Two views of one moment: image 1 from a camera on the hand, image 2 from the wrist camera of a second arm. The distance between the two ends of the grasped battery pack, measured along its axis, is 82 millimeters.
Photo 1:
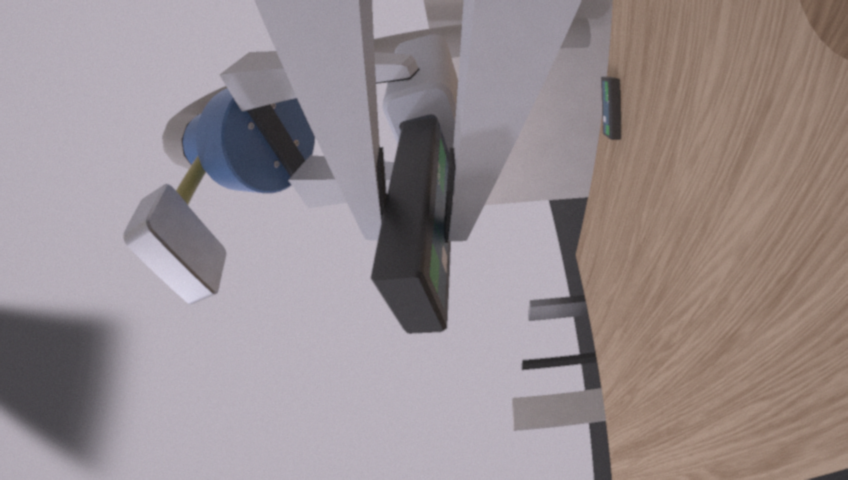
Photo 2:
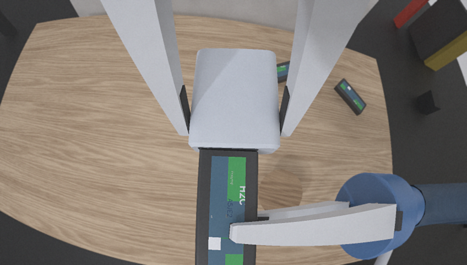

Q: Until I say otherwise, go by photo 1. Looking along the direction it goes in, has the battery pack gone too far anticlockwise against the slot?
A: No
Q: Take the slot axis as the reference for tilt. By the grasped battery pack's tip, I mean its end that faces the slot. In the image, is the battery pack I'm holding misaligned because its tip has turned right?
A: Yes
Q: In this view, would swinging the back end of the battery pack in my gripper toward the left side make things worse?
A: Yes
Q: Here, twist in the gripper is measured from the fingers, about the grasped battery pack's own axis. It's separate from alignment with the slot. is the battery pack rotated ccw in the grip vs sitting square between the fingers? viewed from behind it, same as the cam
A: yes
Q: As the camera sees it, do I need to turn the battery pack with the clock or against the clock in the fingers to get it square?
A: with
